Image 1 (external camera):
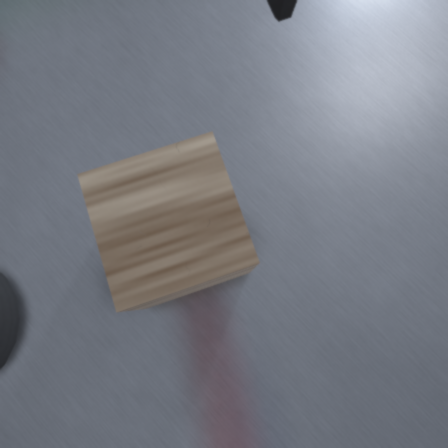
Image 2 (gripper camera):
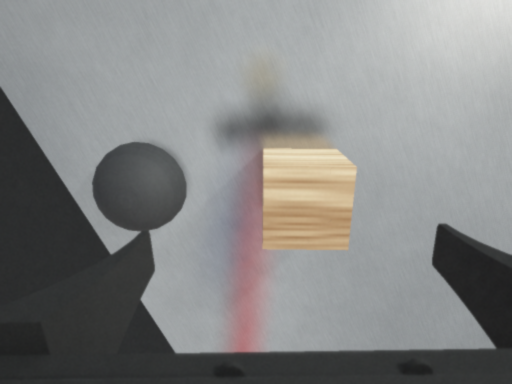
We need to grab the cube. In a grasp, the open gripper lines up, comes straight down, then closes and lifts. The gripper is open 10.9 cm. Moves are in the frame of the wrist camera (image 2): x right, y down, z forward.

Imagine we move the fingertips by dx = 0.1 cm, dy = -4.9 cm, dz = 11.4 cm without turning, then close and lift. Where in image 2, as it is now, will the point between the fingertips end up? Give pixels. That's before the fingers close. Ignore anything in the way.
[276, 154]

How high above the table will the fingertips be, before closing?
1.3 cm

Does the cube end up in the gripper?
Yes
